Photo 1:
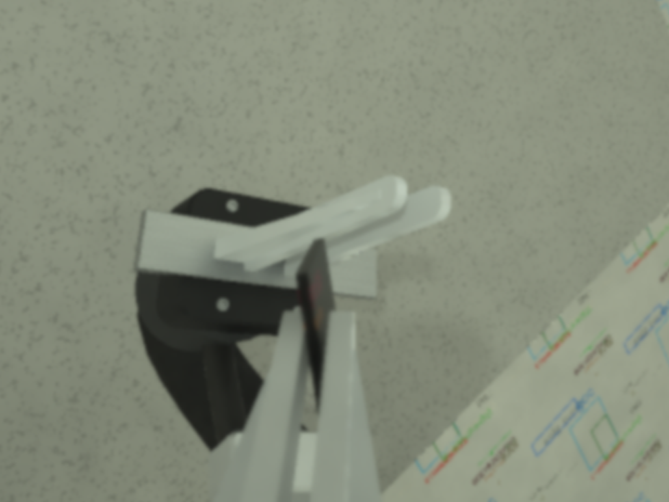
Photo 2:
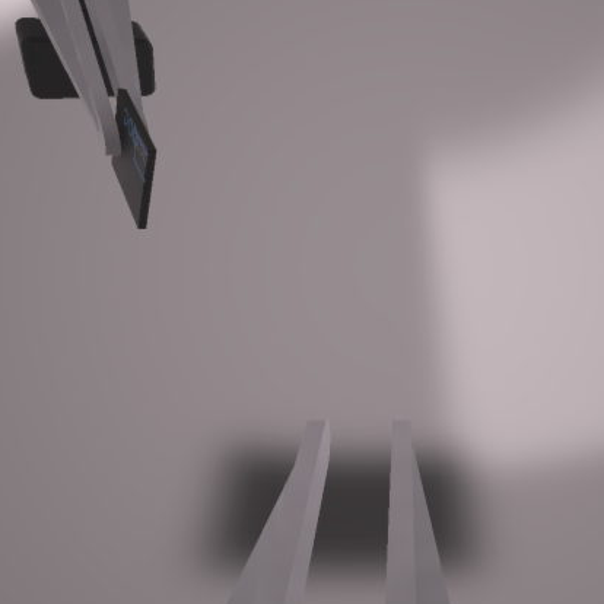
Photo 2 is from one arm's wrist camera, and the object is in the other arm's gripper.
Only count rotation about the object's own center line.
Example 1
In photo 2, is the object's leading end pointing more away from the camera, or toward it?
toward

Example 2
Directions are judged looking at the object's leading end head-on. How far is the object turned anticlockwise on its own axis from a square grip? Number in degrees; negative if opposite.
-9

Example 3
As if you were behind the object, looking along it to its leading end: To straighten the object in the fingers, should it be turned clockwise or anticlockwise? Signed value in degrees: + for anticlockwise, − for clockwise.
-9
